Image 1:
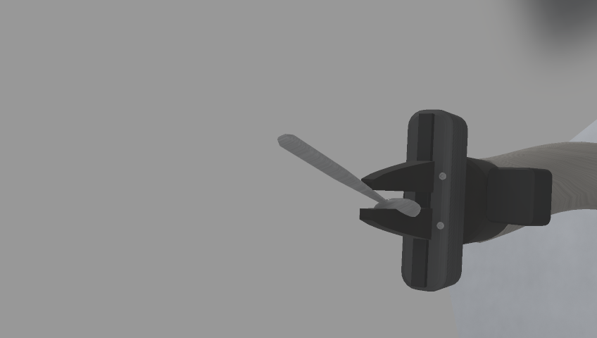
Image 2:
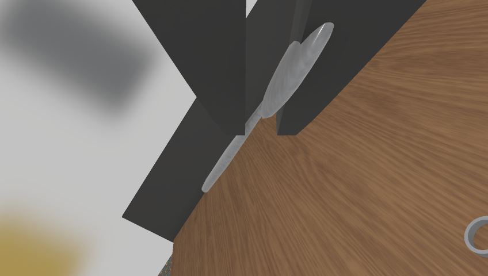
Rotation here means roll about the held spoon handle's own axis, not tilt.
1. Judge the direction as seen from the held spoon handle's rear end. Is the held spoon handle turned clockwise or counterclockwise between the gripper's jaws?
clockwise
